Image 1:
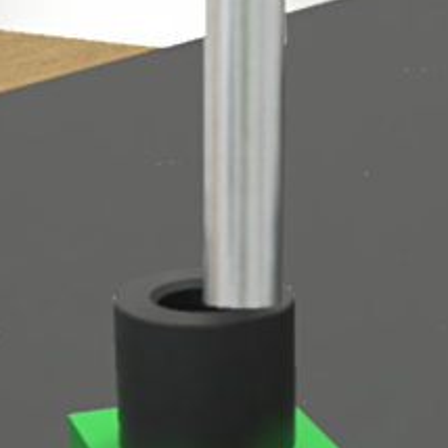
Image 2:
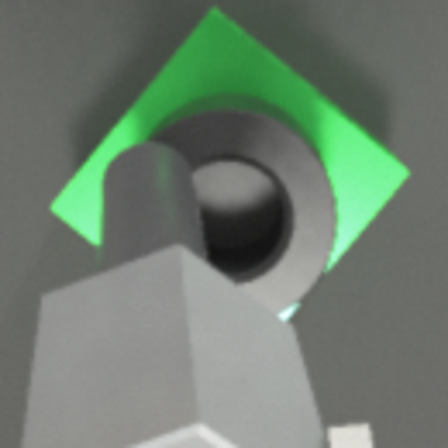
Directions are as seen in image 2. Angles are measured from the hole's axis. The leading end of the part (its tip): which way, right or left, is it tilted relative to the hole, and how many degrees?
Left, 5°

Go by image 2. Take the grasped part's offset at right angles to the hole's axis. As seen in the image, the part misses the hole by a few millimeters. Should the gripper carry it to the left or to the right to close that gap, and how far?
To the right, 10.0 mm

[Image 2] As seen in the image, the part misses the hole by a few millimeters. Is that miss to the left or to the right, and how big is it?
To the left, 10.0 mm

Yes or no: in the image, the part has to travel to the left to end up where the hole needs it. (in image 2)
No

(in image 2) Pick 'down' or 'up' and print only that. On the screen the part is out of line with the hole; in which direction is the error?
up

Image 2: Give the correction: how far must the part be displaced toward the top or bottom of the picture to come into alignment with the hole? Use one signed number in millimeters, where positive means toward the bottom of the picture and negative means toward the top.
+4.5 mm

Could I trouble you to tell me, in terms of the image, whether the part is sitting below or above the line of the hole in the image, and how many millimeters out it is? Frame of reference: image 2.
Above, 4.5 mm

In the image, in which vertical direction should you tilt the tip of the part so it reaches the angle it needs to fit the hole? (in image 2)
Down
